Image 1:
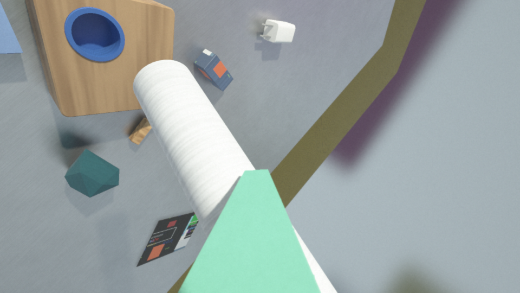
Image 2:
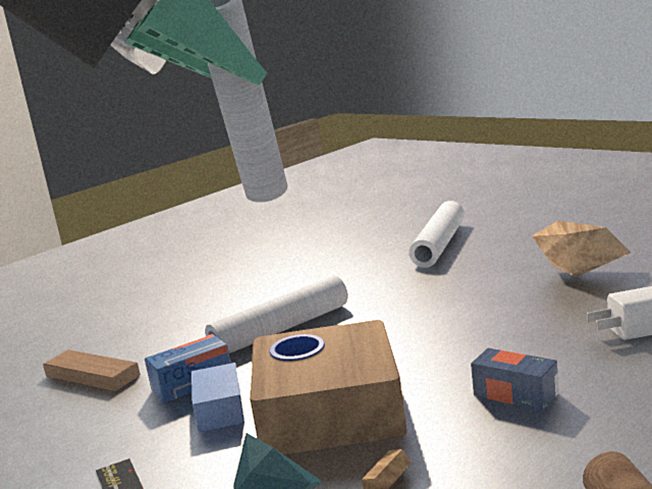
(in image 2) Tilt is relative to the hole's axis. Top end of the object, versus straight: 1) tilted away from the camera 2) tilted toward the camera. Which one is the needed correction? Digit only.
1
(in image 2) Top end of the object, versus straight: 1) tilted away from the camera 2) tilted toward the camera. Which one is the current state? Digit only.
2
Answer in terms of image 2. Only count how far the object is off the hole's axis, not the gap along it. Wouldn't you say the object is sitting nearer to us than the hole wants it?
No
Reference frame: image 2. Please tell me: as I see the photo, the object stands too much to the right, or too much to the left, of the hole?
Too much to the left
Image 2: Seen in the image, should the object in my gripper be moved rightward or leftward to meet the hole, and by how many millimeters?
Rightward, 2.7 mm
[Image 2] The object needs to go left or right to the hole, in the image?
Right
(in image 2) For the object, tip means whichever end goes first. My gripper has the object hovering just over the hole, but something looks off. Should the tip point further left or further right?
Further left.
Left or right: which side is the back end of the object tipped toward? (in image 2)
Left
